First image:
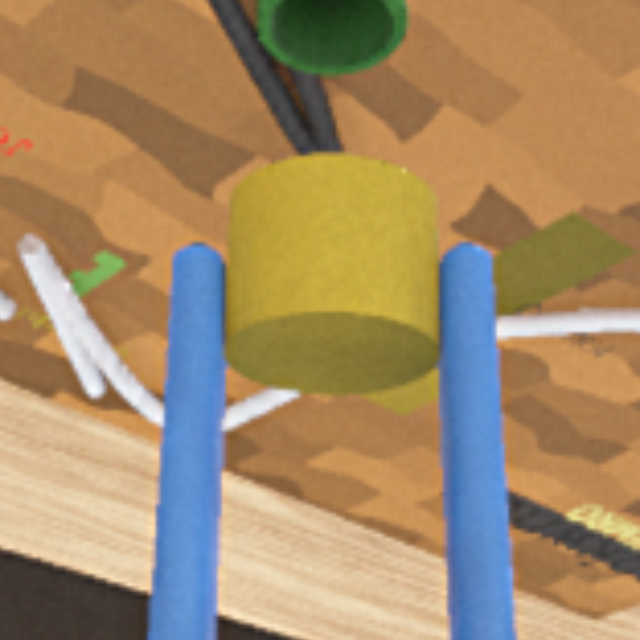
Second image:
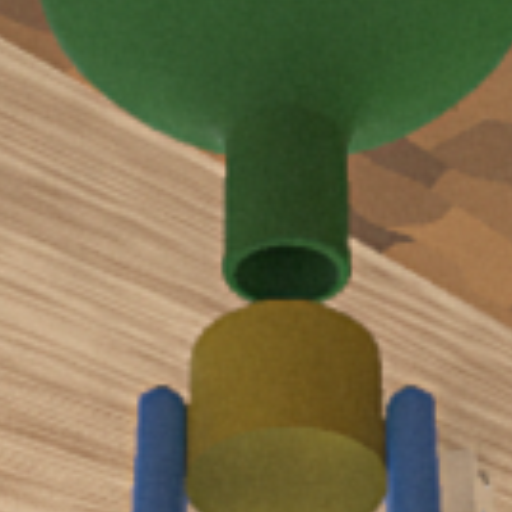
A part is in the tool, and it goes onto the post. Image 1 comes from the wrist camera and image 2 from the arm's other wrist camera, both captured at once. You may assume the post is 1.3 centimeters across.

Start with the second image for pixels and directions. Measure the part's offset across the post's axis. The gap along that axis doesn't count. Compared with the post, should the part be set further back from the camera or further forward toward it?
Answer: Further back

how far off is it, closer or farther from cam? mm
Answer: closer, 7 mm
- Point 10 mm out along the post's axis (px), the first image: (331, 116)
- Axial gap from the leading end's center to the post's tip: 14 mm
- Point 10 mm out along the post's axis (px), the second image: (286, 362)

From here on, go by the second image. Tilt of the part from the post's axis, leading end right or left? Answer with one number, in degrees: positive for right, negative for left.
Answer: 0
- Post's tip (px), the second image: (286, 275)
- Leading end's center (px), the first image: (333, 204)
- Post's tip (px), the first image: (332, 26)
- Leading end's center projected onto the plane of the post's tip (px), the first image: (333, 80)
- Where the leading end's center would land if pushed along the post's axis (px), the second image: (285, 235)
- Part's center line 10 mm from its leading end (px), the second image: (286, 450)
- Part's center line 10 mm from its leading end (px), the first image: (332, 312)
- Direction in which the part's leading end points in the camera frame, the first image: [0.01, -0.90, 0.44]
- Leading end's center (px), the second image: (285, 360)
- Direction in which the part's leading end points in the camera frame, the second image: [-0.01, -0.80, 0.60]

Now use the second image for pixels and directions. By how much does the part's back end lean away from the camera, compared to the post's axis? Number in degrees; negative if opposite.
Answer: -9

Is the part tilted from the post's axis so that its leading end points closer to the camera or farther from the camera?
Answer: Farther
